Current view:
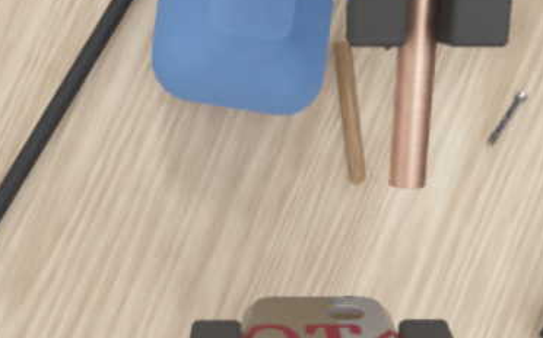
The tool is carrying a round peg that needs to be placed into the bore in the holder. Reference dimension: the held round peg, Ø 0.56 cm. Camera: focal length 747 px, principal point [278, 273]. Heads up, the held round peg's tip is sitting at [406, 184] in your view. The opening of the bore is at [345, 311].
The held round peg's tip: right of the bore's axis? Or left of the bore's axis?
Right

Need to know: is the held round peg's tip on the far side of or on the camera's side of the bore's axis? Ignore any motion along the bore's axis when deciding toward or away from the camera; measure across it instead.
Far side

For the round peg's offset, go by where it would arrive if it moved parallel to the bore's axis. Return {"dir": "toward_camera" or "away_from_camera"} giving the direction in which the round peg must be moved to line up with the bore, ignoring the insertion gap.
{"dir": "toward_camera"}

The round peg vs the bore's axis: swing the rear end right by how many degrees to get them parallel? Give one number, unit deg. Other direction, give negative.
-1
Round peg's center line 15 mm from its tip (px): [414, 83]
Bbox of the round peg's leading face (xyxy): [388, 180, 425, 189]
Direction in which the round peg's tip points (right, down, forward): [-0.01, 0.94, 0.35]
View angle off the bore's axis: 68 deg
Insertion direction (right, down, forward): [0.00, 0.94, 0.34]
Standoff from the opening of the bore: 19 mm
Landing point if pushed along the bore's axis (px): [399, 299]
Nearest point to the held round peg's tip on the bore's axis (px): [349, 192]
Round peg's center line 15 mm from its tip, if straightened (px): [412, 83]
